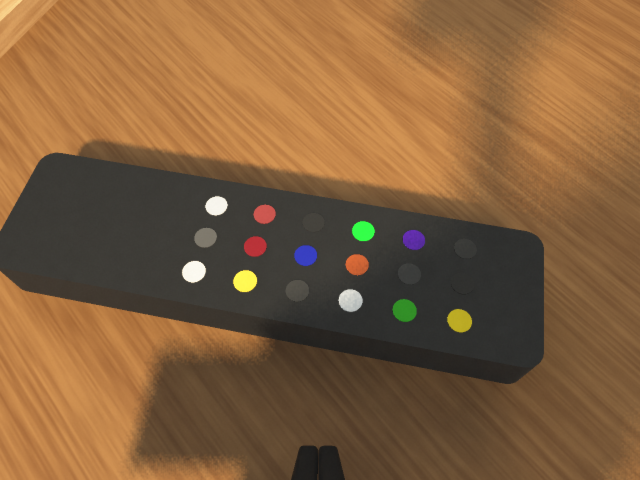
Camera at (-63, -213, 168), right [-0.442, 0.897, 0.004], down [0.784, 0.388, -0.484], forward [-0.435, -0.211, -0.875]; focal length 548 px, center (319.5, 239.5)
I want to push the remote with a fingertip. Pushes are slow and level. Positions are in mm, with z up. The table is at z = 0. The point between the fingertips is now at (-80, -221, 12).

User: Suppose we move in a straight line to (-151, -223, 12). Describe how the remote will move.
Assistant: It slides, and turns counterclockwise by about 25° (seen from above).
